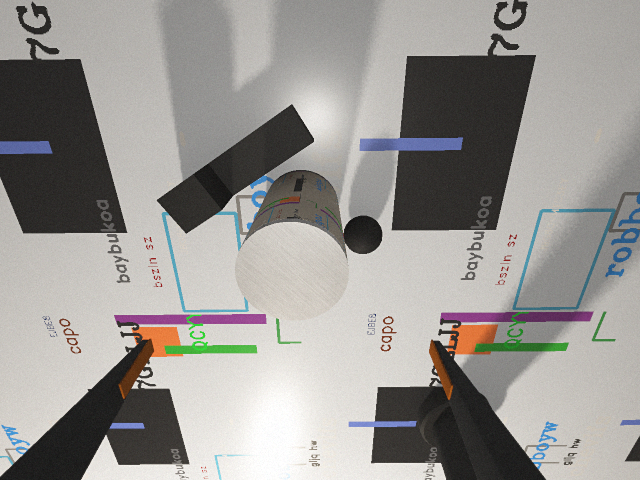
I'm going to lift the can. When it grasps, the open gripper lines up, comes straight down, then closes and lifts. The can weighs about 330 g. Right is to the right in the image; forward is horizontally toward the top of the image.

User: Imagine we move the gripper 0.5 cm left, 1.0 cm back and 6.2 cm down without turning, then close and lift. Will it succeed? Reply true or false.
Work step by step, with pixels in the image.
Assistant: Open fingertips: (198, 280) and (384, 281)
Their height above the table: 13.0 cm
Way in: clear.
Between the pads: nothing. They close 0.8 cm short of it.
Answer: false

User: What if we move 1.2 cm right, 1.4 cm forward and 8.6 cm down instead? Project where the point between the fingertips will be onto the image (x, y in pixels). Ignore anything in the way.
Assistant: (321, 224)

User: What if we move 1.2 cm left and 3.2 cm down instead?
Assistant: (270, 296)

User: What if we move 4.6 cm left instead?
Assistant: (169, 345)

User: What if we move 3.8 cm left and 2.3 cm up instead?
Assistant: (166, 395)
